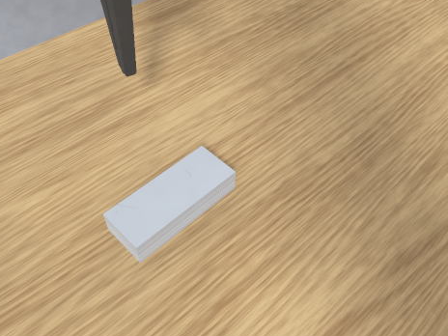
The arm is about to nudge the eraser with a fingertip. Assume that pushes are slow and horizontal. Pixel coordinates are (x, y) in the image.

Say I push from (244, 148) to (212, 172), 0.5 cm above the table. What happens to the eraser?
It slides along with almost no turn.
